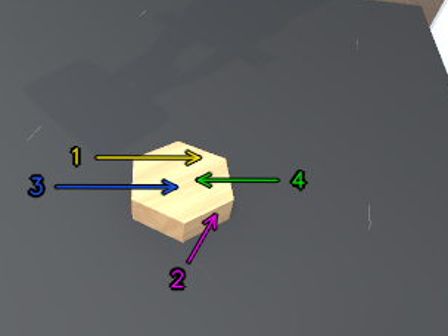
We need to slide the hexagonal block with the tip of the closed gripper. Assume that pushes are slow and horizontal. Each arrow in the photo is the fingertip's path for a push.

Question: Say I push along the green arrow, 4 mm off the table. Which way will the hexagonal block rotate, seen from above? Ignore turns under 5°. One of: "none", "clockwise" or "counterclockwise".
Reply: counterclockwise
